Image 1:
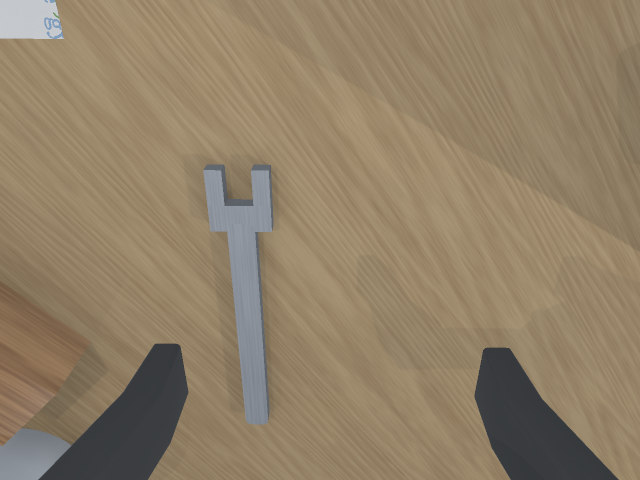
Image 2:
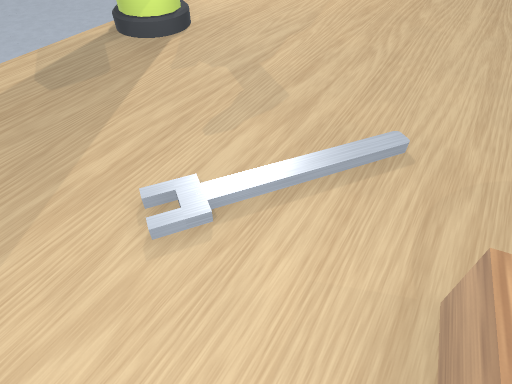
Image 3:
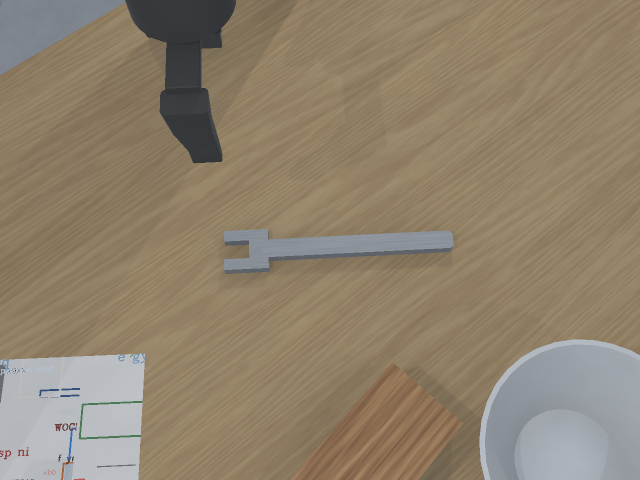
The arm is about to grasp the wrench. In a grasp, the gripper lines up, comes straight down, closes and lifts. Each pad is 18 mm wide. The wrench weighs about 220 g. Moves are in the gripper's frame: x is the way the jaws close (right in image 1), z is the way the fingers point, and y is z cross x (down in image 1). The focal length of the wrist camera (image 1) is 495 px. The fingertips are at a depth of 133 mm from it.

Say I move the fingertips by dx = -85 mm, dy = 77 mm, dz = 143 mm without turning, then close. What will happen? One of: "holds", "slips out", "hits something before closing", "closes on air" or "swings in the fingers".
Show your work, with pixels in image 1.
Open fingertips: (124, 299) and (255, 300)
Their height above the table: 3 mm
Way in: a finger hits the wrench at (261, 319).
Answer: hits something before closing
